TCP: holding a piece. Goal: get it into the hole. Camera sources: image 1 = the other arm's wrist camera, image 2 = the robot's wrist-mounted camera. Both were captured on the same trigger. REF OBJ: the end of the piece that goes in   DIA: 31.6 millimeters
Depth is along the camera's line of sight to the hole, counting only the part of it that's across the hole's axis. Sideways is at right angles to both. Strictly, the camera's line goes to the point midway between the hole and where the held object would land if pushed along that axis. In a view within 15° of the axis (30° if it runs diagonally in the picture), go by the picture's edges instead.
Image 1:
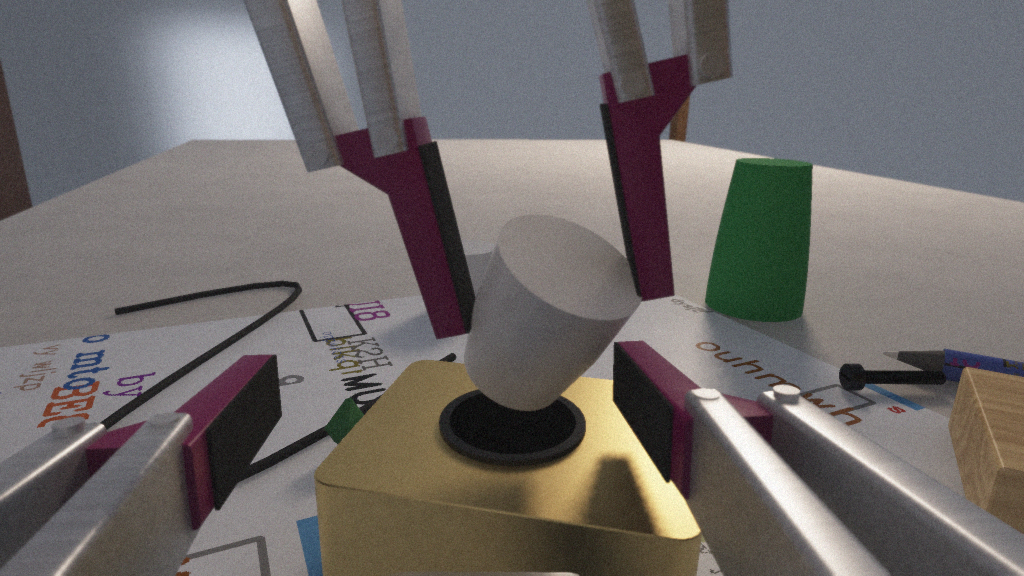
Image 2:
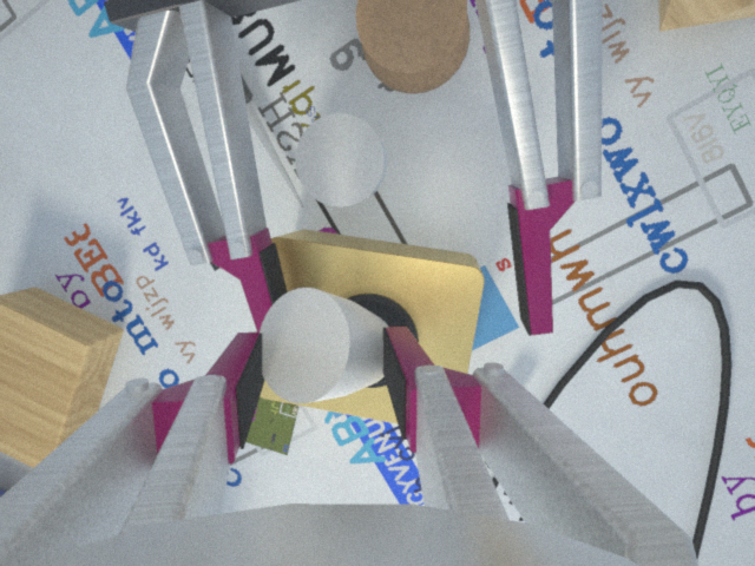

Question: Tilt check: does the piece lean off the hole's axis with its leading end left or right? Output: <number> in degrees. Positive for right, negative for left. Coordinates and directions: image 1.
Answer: -20
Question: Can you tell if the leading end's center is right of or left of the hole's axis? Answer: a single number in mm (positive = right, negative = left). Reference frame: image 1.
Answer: 0
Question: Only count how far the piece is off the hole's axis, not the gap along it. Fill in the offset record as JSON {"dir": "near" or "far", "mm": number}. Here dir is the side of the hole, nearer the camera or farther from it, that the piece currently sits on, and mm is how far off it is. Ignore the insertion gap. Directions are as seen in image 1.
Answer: {"dir": "near", "mm": 2}
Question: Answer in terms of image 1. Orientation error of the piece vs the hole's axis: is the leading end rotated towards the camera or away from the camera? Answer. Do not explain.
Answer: Away
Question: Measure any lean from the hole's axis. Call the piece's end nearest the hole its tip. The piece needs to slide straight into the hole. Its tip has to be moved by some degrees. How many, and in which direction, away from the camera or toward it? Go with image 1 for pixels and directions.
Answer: 21 degrees, toward the camera.
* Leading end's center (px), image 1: (513, 368)
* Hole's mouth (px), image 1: (512, 418)
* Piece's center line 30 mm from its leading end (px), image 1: (562, 279)
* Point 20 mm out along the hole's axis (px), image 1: (514, 347)
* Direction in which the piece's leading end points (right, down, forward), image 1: [-0.37, 0.72, 0.59]
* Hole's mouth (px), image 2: (369, 341)
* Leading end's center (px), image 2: (362, 349)
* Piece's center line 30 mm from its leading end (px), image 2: (311, 345)
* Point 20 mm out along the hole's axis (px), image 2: (360, 359)
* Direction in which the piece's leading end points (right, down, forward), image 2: [0.49, 0.16, 0.86]
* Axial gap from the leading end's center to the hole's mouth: 15 mm
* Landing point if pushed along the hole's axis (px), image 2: (369, 336)
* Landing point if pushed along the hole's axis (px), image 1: (512, 423)
